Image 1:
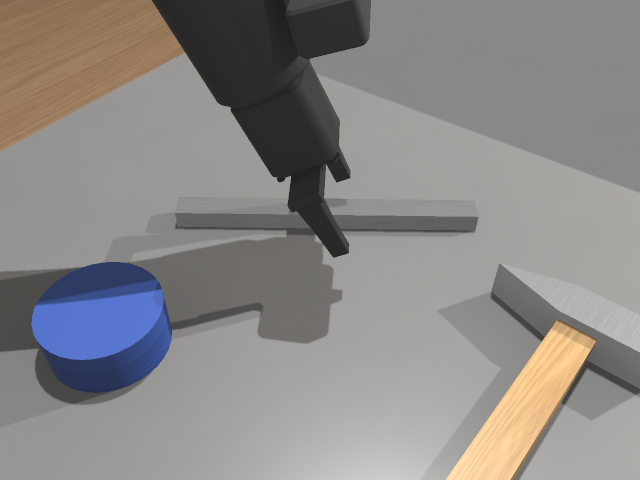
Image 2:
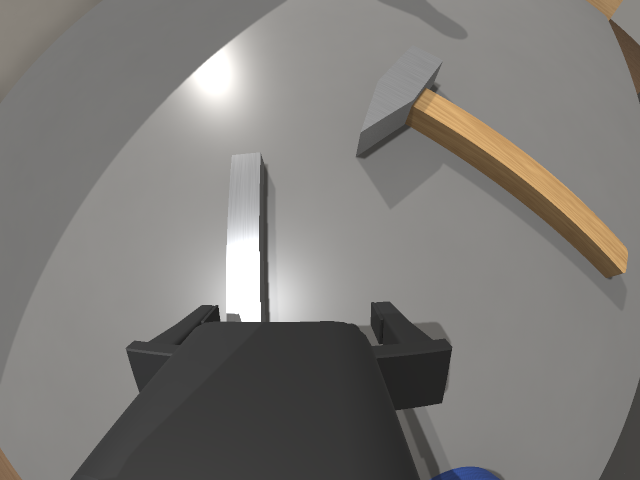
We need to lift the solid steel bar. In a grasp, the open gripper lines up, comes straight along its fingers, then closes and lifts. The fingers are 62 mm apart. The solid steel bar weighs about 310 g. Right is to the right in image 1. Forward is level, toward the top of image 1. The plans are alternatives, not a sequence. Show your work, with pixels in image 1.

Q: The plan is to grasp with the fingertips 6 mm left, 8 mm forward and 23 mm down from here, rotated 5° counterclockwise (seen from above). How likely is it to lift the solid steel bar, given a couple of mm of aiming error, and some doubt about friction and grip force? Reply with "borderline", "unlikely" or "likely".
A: Open fingertips: (329, 199) and (334, 264)
Their height above the table: 7 mm
Way in: clear.
The fingers overlap it by 8 mm from their tips.
Width at the pads: 16 mm
Once gripped, the pads press on it head-on.
Weight: about 310 g
Center of mass: (326, 213)
The pads can hold that.
Answer: likely

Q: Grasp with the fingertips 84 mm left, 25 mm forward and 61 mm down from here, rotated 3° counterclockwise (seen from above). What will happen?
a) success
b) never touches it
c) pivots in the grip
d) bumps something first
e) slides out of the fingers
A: Open fingertips: (225, 223) and (216, 284)
Their height above the table: -31 mm
Way in: a finger hits the table at (180, 252).
Answer: d

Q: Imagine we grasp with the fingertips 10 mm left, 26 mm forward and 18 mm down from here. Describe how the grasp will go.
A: Open fingertips: (324, 238) and (327, 177)
Their height above the table: 12 mm
Way in: clear.
The fingers overlap it by 3 mm from their tips.
Width at the pads: 16 mm
Once gripped, the pads press on it head-on.
Weight: about 310 g
Center of mass: (326, 213)
The pads can hold that.
Answer: It's held firmly, and lifts cleanly.
